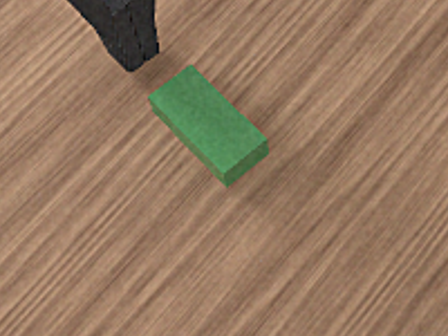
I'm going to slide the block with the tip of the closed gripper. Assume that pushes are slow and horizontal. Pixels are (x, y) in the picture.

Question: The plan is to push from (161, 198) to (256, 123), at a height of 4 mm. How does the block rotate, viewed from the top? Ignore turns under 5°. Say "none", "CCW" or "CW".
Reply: CCW

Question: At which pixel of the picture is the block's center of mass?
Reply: (208, 125)

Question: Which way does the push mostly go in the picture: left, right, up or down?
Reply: right
